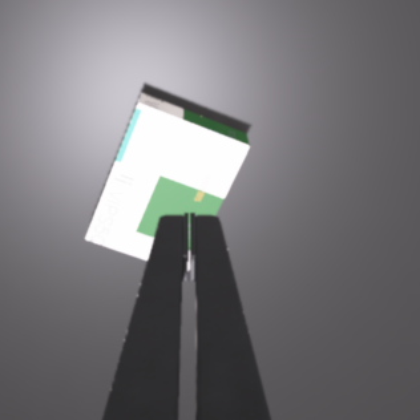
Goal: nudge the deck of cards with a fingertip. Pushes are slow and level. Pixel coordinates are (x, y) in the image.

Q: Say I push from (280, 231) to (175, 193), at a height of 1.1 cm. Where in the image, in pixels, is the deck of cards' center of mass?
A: (165, 187)

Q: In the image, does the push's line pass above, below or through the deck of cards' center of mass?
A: Through it

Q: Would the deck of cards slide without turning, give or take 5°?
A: Yes
